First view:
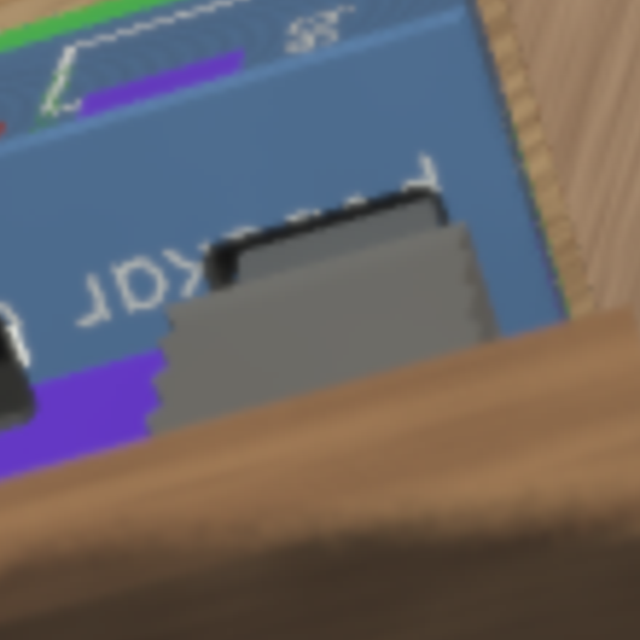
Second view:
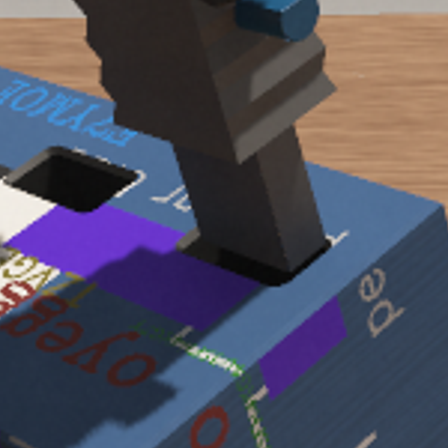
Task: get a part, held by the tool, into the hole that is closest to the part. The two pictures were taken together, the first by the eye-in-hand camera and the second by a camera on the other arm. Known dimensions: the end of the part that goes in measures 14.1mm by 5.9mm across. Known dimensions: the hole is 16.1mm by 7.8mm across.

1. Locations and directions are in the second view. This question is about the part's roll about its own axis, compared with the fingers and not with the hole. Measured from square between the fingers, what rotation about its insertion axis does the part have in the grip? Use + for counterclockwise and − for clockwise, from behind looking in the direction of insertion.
17°
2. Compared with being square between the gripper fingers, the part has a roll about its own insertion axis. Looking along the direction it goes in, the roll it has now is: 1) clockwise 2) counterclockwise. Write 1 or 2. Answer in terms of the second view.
2
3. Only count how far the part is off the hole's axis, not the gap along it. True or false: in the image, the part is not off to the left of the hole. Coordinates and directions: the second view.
True
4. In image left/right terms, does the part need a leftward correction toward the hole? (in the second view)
Yes
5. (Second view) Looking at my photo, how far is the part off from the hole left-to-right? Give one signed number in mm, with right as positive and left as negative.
+1.3 mm
